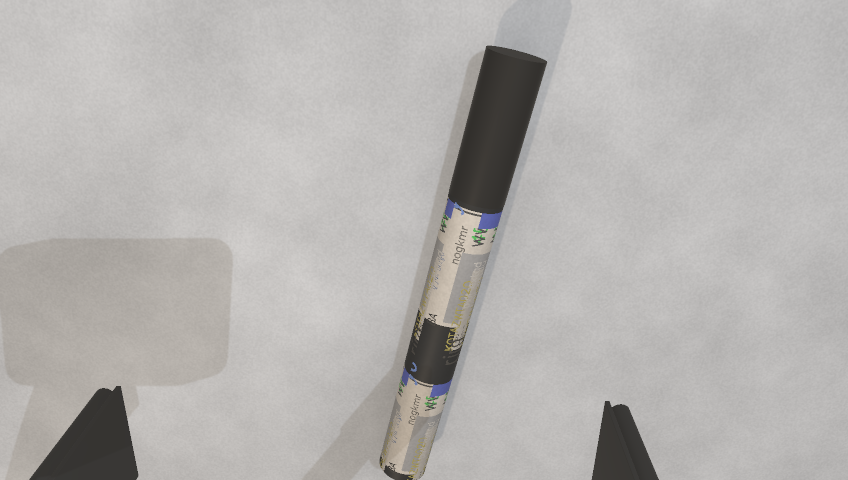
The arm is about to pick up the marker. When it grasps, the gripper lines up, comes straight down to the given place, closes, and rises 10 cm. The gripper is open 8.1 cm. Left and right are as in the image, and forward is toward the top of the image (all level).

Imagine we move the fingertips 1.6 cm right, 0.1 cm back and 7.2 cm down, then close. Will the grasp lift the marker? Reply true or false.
false
